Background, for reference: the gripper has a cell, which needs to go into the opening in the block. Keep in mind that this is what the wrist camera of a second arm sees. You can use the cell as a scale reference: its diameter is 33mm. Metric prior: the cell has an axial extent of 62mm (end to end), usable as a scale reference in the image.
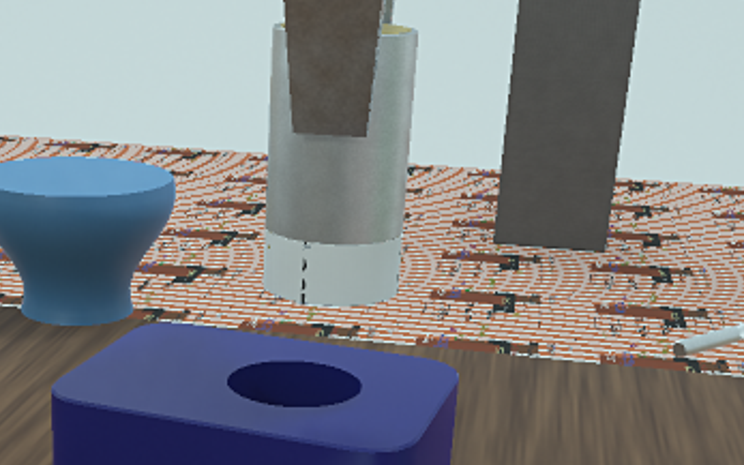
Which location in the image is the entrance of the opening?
x=294, y=383
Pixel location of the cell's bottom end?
x=330, y=287
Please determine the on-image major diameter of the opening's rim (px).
134 px
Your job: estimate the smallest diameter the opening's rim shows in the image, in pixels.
46 px
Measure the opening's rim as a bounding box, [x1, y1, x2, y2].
[227, 360, 361, 407]
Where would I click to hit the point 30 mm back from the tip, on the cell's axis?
x=337, y=164
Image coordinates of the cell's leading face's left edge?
x=263, y=284
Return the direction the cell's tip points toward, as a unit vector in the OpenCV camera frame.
[-0.03, 0.92, 0.39]
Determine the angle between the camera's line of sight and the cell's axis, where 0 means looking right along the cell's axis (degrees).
74°
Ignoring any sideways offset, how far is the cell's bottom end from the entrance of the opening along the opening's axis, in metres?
0.0248 m
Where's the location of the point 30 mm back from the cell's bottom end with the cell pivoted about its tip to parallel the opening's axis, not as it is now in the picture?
x=337, y=164
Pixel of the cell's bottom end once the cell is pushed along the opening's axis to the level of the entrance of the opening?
x=324, y=383
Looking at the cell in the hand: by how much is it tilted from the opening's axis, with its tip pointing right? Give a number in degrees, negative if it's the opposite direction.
0
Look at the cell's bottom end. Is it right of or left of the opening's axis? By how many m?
Right, 0.0076 m
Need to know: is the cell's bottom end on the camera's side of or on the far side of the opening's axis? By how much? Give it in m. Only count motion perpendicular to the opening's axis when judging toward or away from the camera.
Far side, 0.0009 m
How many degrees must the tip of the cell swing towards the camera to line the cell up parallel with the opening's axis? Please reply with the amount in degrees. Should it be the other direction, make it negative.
0
